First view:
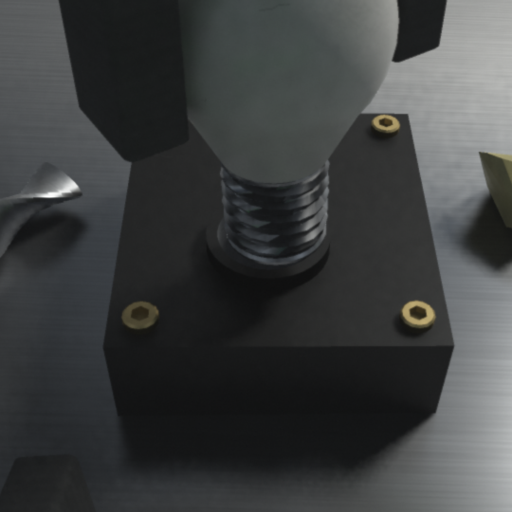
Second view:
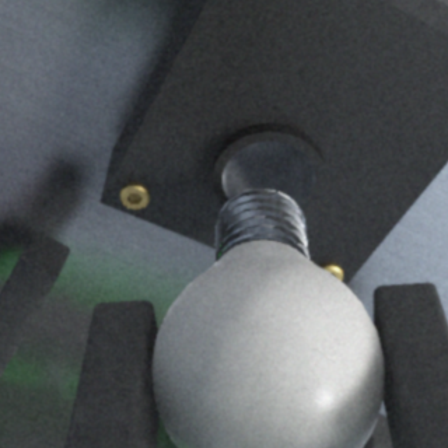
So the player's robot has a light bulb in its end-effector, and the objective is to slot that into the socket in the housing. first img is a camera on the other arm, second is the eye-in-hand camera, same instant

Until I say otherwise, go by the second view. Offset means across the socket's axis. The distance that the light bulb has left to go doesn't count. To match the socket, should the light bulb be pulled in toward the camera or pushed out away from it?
Pulled in

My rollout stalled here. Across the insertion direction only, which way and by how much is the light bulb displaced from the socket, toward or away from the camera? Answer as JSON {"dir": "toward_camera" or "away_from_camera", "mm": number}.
{"dir": "away_from_camera", "mm": 5.7}

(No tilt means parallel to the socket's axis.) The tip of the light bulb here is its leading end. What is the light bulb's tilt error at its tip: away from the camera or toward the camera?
The tip is off by 3° away from the camera.

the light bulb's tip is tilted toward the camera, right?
no
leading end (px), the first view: (276, 232)
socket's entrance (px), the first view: (268, 232)
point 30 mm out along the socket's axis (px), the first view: (270, 87)
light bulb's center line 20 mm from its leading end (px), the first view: (273, 131)
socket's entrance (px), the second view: (268, 180)
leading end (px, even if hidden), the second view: (260, 222)
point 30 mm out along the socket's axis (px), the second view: (277, 289)
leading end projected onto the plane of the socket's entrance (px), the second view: (259, 204)
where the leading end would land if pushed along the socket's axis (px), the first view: (275, 257)
